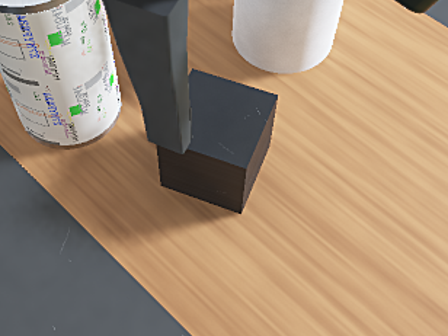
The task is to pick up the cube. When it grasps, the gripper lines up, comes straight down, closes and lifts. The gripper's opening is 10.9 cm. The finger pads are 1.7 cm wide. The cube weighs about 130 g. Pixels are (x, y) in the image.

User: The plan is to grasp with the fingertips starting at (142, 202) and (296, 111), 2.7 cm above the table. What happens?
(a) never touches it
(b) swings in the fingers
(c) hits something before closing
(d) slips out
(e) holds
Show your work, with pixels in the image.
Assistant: Way in: clear.
The fingers overlap it by 2.5 cm from their tips.
Width at the pads: 6.5 cm
Once gripped, the pads press on it about 15° from head-on.
Weight: about 130 g
Center of mass: (217, 142), 1.1 cm horizontally from the middle of where it's gripped
The pads can hold that.
Answer: e
